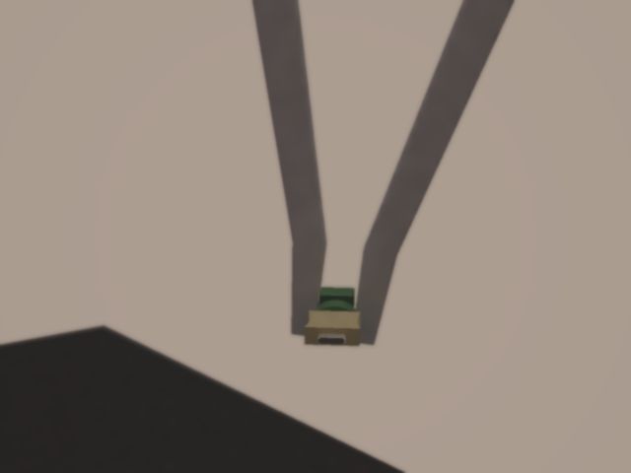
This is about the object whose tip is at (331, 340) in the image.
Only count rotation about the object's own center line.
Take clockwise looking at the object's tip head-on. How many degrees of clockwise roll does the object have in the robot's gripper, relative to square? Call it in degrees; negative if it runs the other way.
-6.1
